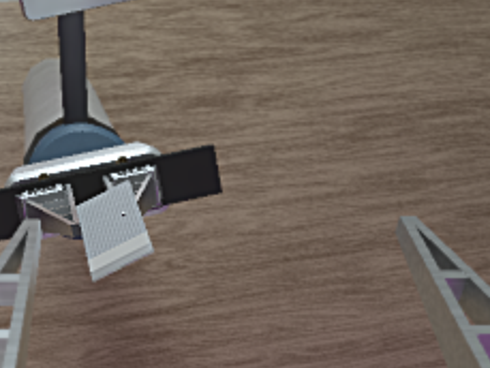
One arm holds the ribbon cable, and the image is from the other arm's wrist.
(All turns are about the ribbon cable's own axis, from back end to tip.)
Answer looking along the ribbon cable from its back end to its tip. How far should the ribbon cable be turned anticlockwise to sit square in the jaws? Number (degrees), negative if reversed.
18

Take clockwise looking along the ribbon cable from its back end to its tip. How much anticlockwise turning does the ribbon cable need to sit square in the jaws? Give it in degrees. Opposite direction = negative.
18

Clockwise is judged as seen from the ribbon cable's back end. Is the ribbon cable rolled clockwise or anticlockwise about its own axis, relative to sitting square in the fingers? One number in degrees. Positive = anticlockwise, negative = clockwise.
-18
